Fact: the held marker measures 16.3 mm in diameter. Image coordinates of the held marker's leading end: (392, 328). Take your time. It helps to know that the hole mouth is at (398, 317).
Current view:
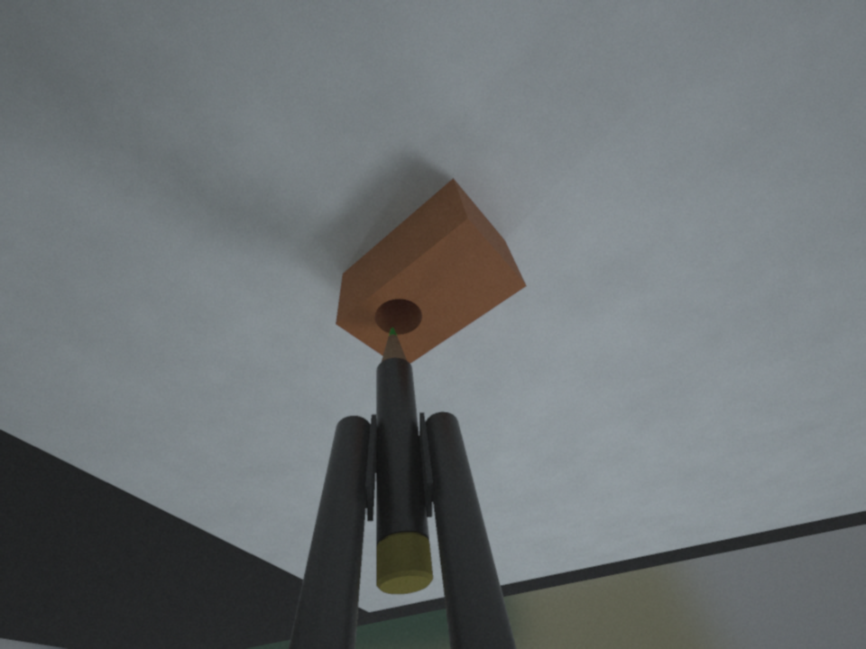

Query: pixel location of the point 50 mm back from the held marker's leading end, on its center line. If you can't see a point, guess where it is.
(396, 406)
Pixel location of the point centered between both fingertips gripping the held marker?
(398, 427)
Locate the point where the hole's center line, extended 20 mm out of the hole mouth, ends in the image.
(400, 345)
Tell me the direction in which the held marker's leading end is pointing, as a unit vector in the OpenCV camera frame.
[-0.11, -0.63, 0.77]
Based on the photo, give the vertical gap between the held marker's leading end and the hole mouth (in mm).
1.5 mm
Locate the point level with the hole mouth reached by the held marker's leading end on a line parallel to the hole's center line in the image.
(392, 326)
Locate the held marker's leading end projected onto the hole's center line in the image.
(398, 319)
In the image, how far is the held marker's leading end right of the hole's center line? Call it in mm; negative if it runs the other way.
-3.3
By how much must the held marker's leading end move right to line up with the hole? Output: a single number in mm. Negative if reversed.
3.3
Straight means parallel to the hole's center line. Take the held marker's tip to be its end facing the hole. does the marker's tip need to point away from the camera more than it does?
no
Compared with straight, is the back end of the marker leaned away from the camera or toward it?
Toward the camera
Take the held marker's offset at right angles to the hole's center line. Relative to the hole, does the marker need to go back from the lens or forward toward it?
Forward toward the lens, 6.1 mm.
